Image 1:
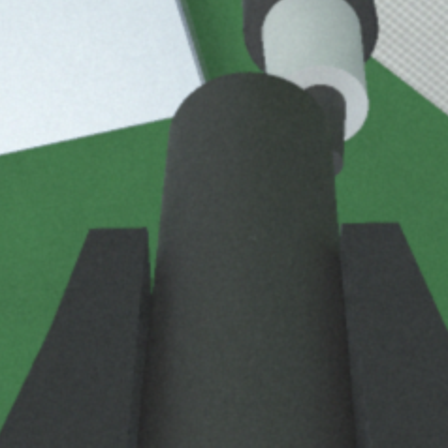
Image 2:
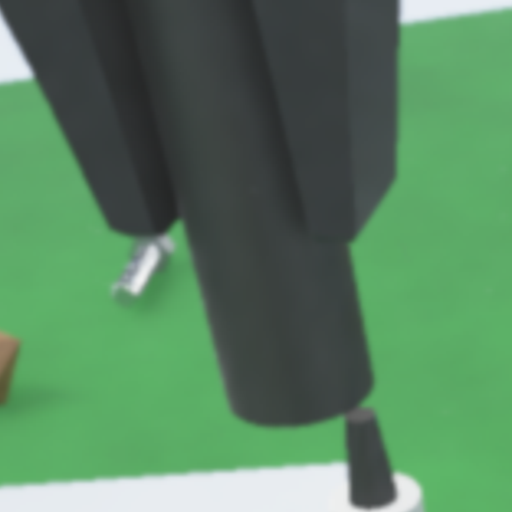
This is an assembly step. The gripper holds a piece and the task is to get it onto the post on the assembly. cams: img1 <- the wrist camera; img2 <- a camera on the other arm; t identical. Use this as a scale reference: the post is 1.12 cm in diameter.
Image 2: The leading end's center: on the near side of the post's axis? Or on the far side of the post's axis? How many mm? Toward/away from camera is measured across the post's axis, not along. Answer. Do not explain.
6 mm to the far side

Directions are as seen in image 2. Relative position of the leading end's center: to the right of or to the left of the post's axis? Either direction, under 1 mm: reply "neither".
Left

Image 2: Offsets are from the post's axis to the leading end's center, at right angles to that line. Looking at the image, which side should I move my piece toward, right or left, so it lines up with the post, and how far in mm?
Right, 6 mm
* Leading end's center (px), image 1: (249, 139)
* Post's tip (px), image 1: (326, 164)
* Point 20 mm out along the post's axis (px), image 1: (341, 300)
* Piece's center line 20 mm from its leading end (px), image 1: (248, 274)
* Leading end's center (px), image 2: (302, 393)
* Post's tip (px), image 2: (359, 414)
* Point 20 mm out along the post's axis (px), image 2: (328, 232)
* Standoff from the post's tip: 0 mm
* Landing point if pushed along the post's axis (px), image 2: (302, 396)
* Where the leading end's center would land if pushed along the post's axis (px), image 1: (249, 137)
